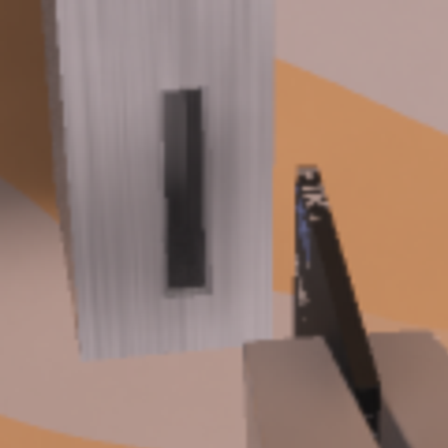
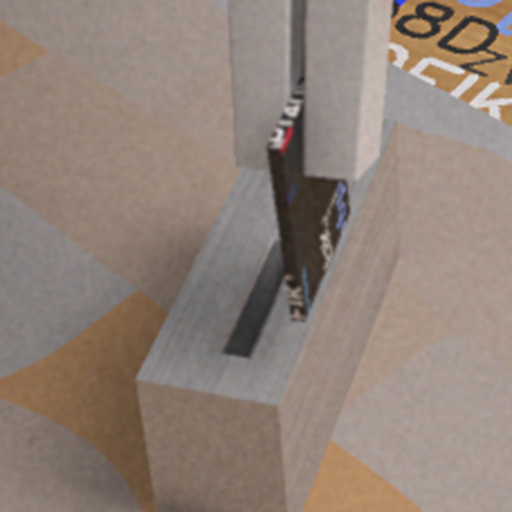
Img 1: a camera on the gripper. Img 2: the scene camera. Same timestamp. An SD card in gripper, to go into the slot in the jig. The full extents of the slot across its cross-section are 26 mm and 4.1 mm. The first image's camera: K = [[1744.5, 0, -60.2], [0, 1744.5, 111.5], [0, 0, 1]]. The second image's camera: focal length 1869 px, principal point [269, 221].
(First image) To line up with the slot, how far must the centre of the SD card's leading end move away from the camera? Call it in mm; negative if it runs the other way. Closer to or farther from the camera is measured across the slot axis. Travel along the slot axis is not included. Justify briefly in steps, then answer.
The first image: leading end at [304, 260], slot at [185, 196]
The second image: leading end at [321, 266], slot at [261, 294]
Let g be the gap along the axis, d the offset away from the first image's camera, and s the offset to the right in the first image
s ≈ 9.9 mm
In the first image it looks 9.3 mm out along the axis: 0.6 g + 0.8 d - 0.04 s = 9.3
In the second image it looks 3.3 mm out along the axis: 0.73 g - 0.68 d - 0.09 s = 3.3
Solving: g = 10.0 mm, d = 4.6 mm
Answer: -4.6
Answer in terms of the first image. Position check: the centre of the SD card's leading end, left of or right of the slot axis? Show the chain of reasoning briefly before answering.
Leading end at [304, 260], slot at [185, 196]
Gap along the axis ≈ 10.0 mm
Pushed straight in, it lands at [284, 203]
Its miss has a component of 93.3 px right
Scale that way ≈ 9.45 px/mm
Offset = 93.3 / 9.45 = 9.9 mm
Answer: right
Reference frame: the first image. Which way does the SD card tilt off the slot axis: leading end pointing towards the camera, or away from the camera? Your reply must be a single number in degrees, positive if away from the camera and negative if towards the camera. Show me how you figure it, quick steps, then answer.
If it were straight, the SD card would be seen about 40° from end-on
It's seen about 40° from end-on
Its back end leans 40 - 40 = 0°
Answer: 0
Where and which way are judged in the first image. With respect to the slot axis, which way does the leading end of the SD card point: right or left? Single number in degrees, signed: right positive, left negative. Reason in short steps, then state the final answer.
Leading end at [304, 260]
10 mm back along its center line: [320, 324]
If it were straight, that would be at [325, 322]
The difference has a component of 5.1 px left
At about 10.4 px/mm, that's 5.1 / 10.4 = 0.5 mm
Its back end leans asin(0.5 / 10) = 3° that way, so its leading end points right
Answer: 3
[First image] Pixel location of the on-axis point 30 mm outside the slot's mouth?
[234, 384]
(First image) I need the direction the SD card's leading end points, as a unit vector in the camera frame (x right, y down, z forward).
[0.01, -0.55, 0.83]
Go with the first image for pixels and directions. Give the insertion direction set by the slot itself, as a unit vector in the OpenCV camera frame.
[-0.03, -0.54, 0.84]
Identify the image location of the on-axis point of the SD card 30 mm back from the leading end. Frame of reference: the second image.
[301, 104]
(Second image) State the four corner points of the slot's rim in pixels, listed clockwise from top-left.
[273, 237], [299, 241], [248, 355], [221, 350]
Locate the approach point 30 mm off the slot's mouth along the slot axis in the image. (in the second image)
[247, 140]
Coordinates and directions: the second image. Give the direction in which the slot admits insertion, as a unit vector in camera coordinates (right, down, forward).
[0.06, 0.75, 0.65]
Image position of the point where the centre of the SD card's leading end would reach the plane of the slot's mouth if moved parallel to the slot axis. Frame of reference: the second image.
[324, 315]
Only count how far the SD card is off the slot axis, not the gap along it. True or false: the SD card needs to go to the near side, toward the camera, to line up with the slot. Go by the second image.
False
